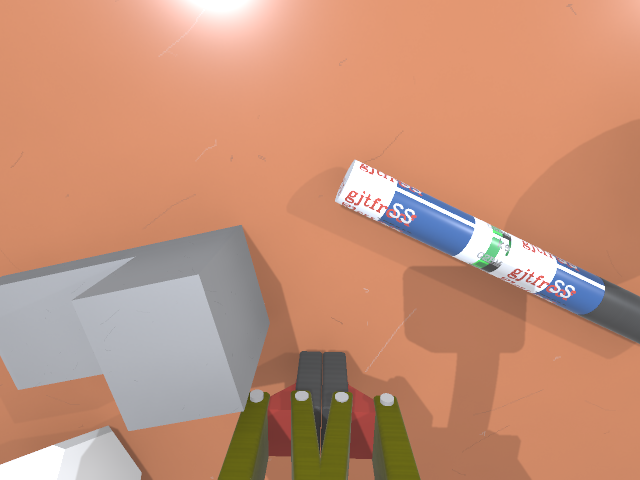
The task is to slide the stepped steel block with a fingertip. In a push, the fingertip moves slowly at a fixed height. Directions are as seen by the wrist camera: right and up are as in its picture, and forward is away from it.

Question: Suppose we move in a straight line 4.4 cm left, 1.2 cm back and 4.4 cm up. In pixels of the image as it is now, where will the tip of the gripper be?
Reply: (208, 271)

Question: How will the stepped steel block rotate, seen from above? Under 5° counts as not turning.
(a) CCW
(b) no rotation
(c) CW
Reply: a
